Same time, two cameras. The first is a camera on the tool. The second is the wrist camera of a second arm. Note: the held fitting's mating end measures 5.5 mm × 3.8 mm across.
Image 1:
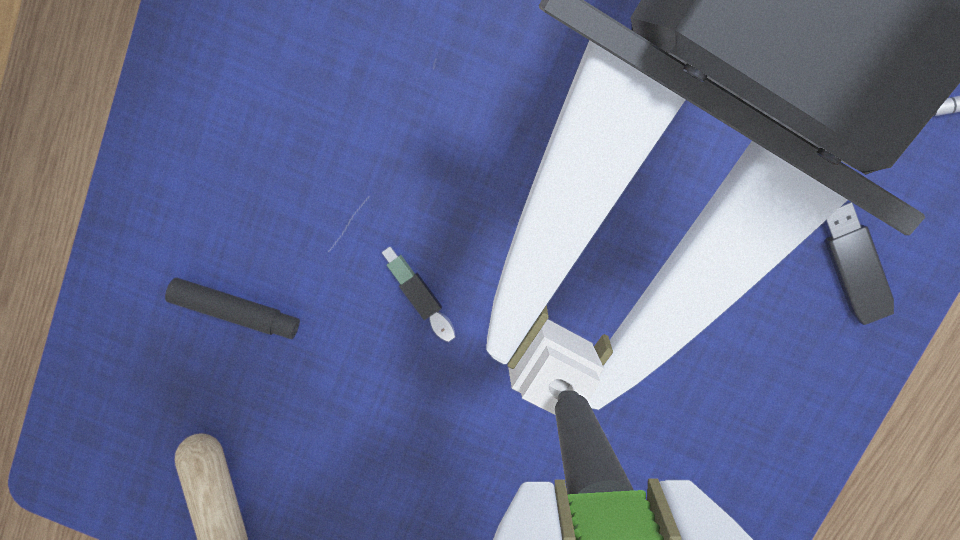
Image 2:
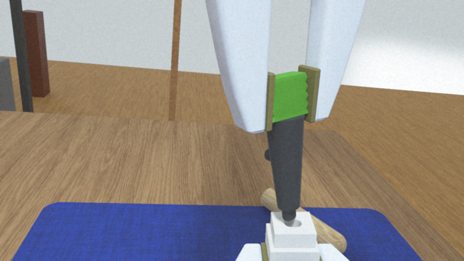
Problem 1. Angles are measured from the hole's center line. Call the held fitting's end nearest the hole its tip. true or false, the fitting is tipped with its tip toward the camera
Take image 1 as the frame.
true
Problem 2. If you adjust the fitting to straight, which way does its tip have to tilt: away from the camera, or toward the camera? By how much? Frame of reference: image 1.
Away from the camera, 7.2 degrees
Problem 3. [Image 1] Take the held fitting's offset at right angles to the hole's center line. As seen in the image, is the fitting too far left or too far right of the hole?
Too far right
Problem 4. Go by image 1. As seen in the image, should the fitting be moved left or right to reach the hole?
Left
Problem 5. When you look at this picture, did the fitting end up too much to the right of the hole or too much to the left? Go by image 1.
right
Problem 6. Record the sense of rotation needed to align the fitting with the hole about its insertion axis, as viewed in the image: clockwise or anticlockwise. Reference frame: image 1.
clockwise
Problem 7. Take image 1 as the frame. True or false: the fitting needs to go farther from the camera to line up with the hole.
False
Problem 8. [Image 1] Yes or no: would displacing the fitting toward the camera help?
Yes
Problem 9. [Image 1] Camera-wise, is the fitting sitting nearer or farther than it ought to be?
farther
